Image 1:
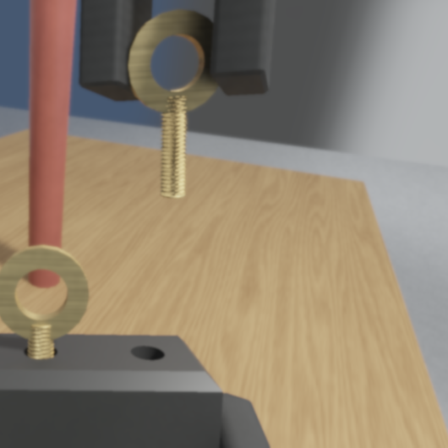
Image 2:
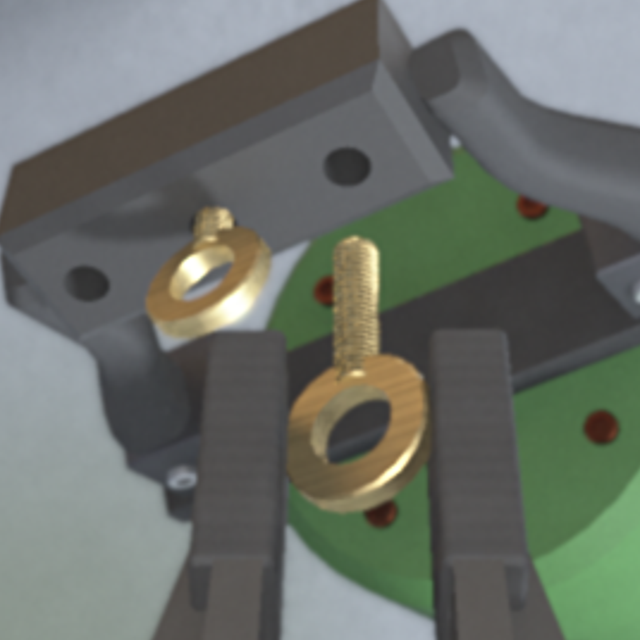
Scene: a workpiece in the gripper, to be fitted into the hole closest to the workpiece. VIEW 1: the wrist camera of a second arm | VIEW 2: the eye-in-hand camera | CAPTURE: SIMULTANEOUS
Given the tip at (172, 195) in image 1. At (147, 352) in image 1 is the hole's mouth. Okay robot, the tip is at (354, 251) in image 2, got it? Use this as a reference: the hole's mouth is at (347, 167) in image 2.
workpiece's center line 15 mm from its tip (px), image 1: (174, 98)
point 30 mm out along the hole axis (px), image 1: (157, 155)
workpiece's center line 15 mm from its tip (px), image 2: (357, 383)
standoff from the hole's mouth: 23.9 mm
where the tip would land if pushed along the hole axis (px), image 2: (355, 109)
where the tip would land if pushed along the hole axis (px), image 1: (164, 337)

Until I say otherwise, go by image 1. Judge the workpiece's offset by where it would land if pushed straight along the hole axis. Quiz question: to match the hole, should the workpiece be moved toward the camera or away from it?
Toward it

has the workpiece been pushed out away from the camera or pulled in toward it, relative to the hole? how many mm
pushed out away from the camera, 6.9 mm

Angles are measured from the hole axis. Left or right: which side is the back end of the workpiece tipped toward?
Left

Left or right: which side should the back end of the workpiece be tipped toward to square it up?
Right

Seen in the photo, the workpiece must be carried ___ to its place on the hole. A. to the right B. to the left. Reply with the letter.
B

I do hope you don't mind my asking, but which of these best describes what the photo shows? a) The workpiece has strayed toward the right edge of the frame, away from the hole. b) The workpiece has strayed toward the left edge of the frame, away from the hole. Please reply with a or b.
a

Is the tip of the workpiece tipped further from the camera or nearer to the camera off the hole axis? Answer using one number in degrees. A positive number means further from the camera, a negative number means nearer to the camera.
12

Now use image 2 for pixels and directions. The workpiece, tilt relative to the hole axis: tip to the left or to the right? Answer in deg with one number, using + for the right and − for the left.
-1
